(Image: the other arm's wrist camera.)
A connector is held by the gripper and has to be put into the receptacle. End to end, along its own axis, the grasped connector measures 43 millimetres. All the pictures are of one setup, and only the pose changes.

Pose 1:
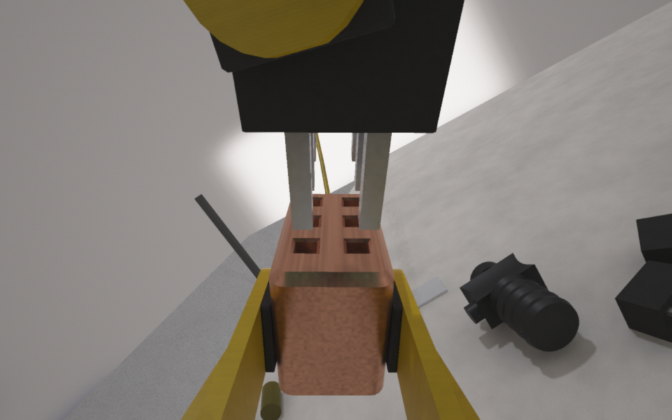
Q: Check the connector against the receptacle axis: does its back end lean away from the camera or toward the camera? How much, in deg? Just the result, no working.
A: Toward, 12.6°

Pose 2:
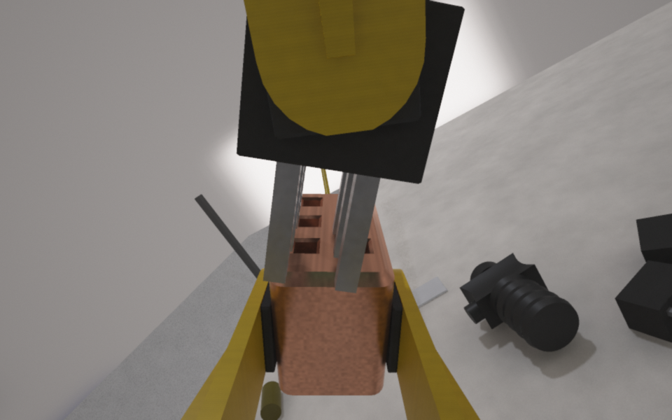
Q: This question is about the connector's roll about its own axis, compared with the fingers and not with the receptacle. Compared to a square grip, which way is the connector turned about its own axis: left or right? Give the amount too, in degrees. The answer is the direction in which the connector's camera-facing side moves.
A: 0.0°
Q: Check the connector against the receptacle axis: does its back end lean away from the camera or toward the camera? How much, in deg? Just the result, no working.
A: Away, 7.1°

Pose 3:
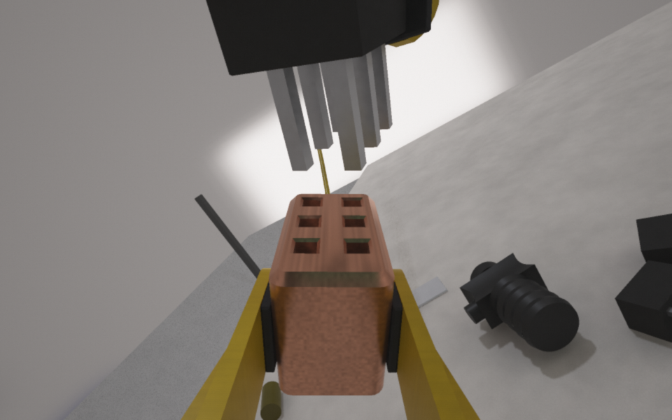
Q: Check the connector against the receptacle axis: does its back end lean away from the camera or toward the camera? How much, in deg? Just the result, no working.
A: Toward, 4.6°

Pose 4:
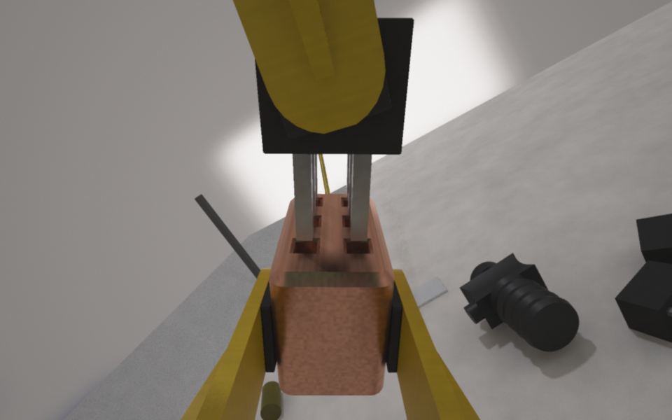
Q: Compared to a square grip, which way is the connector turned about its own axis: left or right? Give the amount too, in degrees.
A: 0.0°
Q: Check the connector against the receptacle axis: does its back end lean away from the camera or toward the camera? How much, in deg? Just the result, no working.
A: 0.0°

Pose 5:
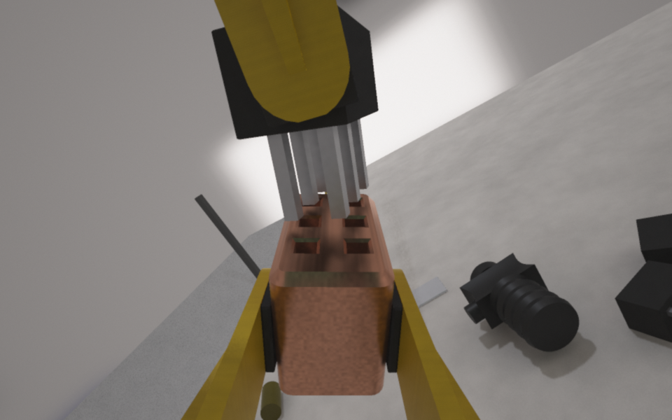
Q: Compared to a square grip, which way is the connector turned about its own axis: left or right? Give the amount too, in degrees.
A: Left, 14.5°
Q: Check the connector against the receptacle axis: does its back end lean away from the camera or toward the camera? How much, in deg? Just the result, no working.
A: Away, 8.2°

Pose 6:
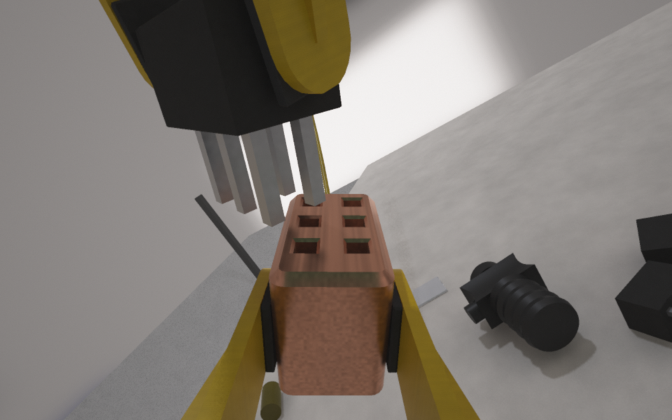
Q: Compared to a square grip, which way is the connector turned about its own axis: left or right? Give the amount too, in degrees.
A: Left, 8.9°
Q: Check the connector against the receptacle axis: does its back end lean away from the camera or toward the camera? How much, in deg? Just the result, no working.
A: Away, 2.3°

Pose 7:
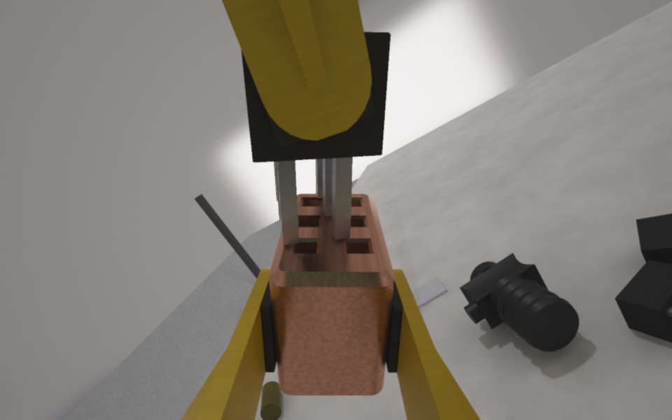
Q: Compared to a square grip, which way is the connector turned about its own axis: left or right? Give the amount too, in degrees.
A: 0.0°
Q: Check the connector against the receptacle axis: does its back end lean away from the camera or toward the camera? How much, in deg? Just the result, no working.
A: 0.0°

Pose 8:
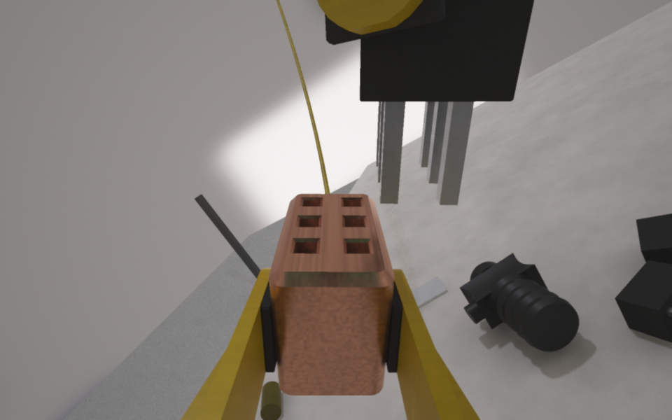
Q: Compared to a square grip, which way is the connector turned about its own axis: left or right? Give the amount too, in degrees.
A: Right, 27.3°
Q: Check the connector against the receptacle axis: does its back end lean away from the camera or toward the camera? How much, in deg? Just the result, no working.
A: 0.0°
